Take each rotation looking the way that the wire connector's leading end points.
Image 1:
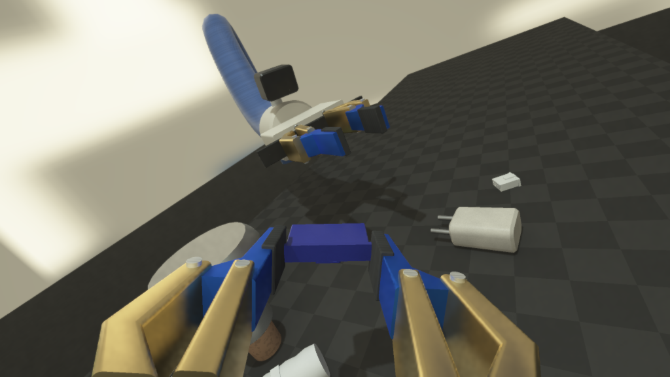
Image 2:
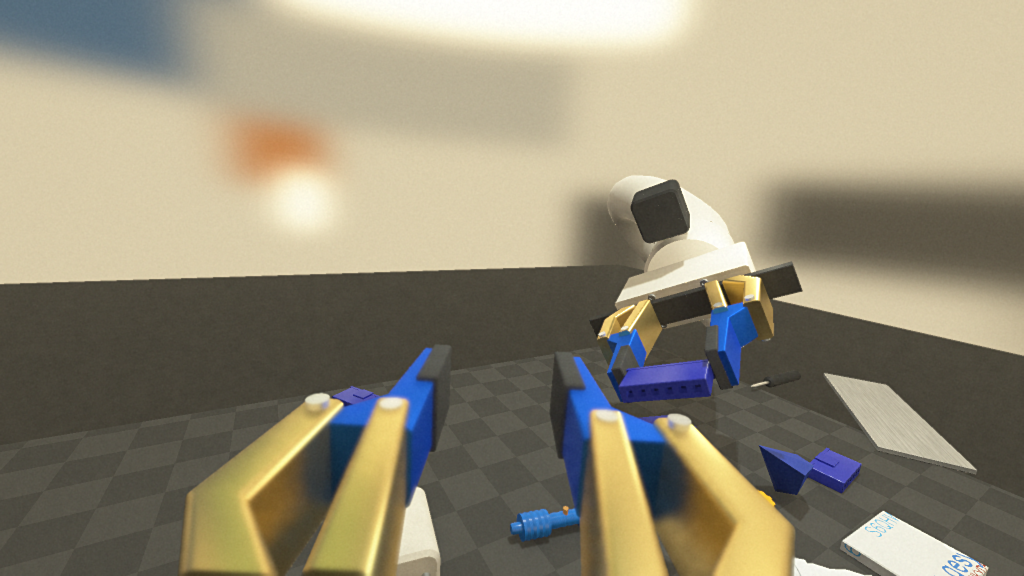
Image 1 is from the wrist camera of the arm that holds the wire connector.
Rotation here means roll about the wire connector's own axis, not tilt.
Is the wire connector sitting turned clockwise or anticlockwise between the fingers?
Anticlockwise

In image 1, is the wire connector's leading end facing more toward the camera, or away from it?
Away
